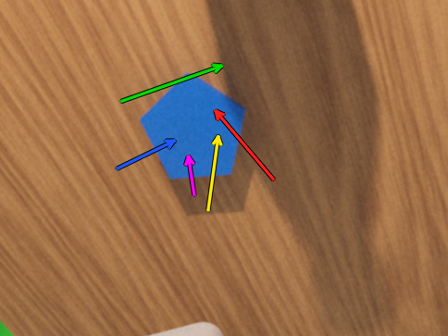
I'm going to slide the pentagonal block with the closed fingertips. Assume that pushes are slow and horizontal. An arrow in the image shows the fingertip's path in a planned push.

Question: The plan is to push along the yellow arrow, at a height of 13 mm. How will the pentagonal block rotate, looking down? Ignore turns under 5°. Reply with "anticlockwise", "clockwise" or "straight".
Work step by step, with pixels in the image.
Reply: The push goes from [208, 210] to [218, 136].
In the image, it goes mostly up.
The center of mass is at [197, 130].
The push's line passes right of the center of mass.
Pushing up, right of the center of mass, turns it counterclockwise.
Answer: anticlockwise
